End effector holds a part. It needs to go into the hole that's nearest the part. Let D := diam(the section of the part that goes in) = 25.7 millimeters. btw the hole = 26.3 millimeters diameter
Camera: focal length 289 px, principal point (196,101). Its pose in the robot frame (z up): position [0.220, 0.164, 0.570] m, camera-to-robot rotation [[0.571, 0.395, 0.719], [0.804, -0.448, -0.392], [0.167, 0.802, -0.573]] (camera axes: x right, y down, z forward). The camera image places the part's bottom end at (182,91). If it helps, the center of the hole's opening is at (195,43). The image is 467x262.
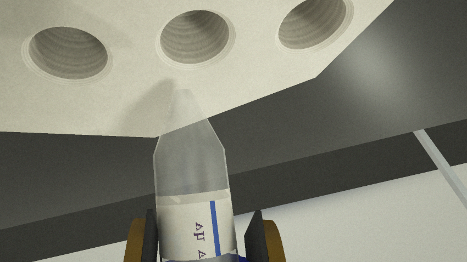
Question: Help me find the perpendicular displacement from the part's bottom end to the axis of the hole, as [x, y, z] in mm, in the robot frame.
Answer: [-5.6, 12.7, 0.0]

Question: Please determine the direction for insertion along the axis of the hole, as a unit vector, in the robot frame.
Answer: [0.00, 0.00, -1.00]

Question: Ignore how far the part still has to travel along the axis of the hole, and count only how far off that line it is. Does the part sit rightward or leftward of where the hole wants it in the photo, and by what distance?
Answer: Leftward, 9 mm

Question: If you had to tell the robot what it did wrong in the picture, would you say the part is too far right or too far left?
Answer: I'd say it's too far left.

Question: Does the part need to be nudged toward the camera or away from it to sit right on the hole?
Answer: Toward it

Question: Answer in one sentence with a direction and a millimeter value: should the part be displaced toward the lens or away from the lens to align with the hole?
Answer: It should be displaced 11 mm toward the lens.

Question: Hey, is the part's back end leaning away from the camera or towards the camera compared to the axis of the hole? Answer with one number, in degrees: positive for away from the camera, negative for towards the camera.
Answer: +21

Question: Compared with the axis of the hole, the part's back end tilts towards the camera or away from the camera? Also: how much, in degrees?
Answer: away, 21 degrees

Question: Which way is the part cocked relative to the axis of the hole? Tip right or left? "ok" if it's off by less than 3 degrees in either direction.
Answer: right

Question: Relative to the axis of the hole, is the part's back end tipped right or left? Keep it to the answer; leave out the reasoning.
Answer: left

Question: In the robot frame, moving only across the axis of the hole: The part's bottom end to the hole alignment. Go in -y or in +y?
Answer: +y
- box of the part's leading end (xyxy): [174, 88, 191, 93]
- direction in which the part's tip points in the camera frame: [-0.11, -0.96, 0.25]
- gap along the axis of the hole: 13 mm
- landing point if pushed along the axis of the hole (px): (178,67)
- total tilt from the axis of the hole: 21 degrees
